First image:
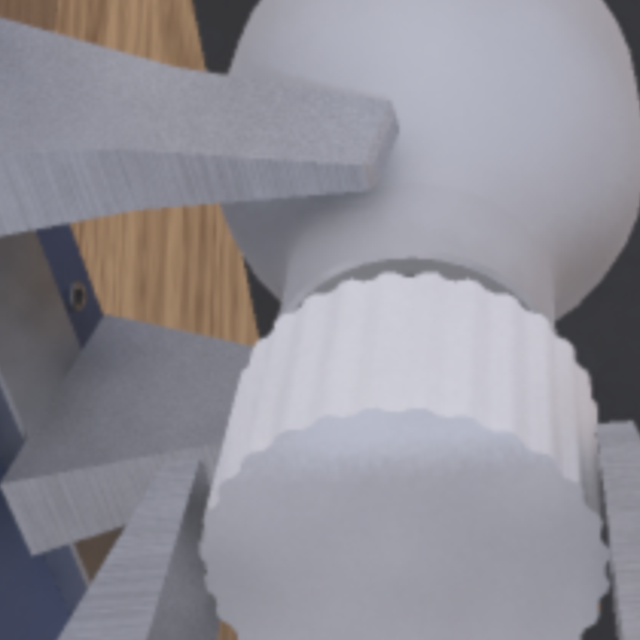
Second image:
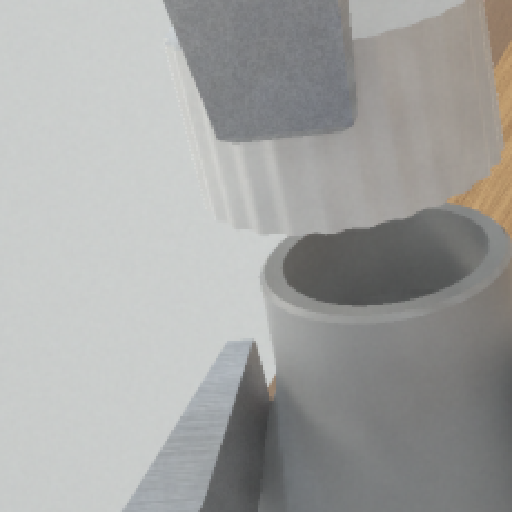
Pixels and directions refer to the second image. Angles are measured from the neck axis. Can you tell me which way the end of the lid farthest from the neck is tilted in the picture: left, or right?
Left
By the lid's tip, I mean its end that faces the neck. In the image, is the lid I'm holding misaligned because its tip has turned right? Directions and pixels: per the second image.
Yes
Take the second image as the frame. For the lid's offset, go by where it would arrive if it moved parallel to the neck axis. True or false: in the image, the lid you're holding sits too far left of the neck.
True
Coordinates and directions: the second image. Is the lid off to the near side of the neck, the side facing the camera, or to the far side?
far
